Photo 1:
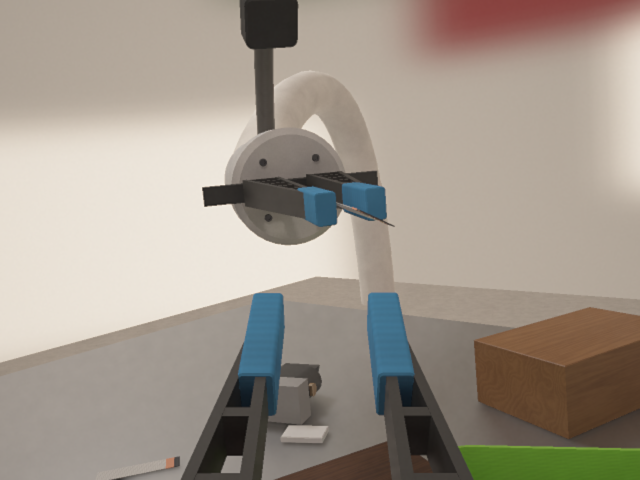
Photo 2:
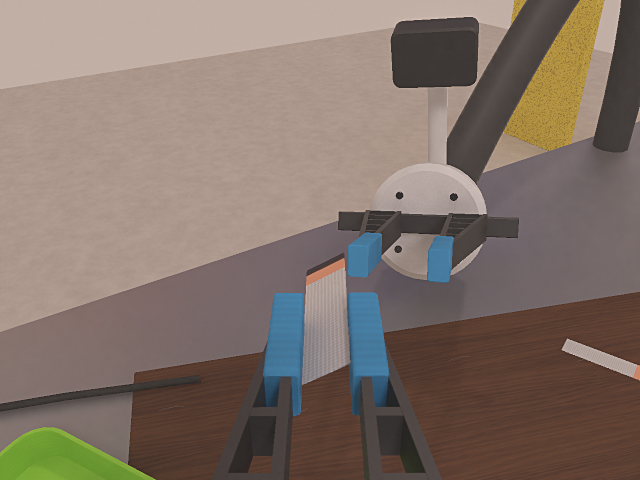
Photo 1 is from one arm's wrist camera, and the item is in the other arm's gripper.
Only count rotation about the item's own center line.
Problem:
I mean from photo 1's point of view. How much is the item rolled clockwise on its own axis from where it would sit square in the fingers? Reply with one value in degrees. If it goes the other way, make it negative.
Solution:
30
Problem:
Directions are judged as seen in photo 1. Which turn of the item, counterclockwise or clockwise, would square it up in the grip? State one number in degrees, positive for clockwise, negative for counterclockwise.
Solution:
-30
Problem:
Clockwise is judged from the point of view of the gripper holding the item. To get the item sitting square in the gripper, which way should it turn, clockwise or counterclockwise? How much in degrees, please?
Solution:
Clockwise, 30°
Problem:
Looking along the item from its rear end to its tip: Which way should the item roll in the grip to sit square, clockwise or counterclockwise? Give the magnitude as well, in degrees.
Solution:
Clockwise, 30°
